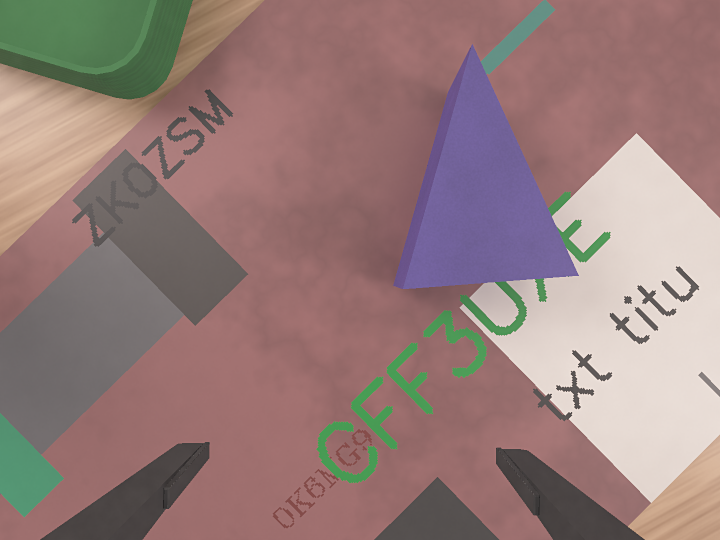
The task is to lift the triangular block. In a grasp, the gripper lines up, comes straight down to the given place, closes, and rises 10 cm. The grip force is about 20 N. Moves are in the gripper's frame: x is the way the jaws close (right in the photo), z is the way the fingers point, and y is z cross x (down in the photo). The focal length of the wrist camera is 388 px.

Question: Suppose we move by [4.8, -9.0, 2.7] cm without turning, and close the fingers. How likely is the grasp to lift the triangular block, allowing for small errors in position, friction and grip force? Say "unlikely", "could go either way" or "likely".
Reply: could go either way

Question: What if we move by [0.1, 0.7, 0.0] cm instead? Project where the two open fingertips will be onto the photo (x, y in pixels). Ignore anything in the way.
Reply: [214, 476] and [499, 481]
